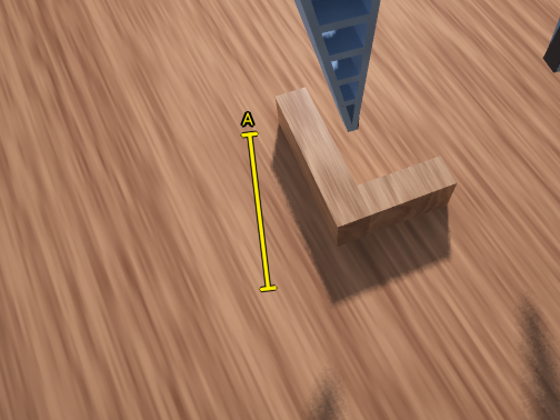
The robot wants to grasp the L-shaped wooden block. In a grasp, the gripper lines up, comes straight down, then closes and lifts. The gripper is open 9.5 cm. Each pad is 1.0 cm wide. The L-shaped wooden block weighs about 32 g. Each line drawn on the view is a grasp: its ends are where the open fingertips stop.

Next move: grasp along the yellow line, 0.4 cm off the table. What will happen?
The fingers miss it, and close on air.
